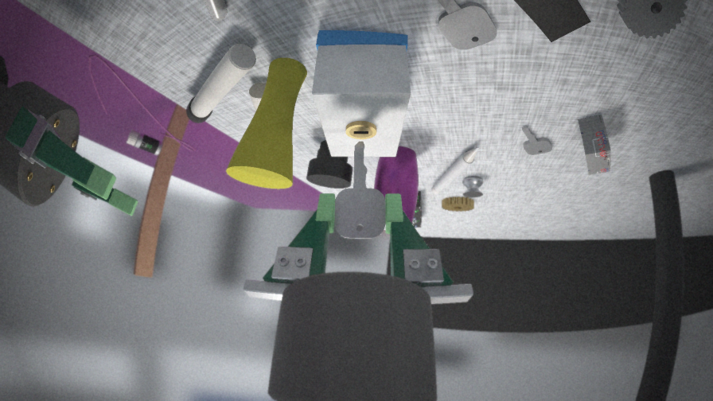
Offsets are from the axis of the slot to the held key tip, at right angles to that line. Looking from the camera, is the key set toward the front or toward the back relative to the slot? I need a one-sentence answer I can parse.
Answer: It is set toward the back.

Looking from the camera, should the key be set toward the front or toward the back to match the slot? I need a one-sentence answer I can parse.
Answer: It should be set toward the front.

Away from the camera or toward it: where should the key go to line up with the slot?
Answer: Toward it
